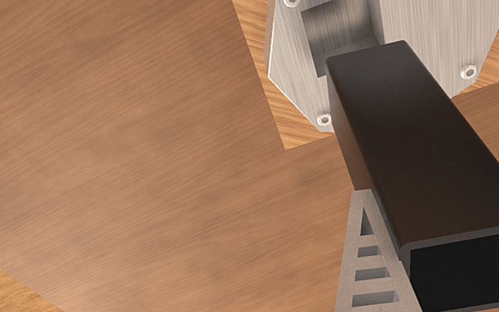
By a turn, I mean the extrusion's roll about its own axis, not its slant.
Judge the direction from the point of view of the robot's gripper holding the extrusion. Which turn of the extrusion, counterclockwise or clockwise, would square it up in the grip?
Clockwise

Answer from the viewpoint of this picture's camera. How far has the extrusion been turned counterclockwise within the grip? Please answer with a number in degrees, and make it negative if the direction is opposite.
+7

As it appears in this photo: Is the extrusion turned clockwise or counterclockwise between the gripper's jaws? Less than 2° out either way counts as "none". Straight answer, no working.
Counterclockwise
